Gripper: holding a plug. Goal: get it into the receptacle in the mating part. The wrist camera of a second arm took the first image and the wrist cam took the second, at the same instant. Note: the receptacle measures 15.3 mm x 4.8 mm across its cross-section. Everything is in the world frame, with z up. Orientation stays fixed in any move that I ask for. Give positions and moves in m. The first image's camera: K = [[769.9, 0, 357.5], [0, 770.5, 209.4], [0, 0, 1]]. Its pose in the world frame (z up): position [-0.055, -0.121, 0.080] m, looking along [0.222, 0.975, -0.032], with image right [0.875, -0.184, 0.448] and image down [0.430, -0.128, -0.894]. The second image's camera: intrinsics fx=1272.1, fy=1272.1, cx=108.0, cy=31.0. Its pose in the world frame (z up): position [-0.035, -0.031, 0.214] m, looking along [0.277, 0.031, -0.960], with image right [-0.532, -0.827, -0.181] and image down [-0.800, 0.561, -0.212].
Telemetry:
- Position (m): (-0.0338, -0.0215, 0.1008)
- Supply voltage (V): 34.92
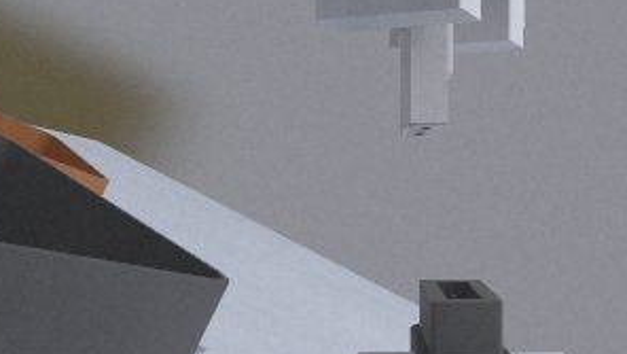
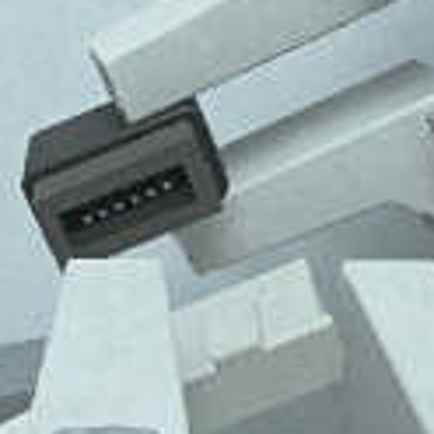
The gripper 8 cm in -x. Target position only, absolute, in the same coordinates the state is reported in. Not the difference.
(-0.1138, -0.0215, 0.1008)
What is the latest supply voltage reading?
34.92 V
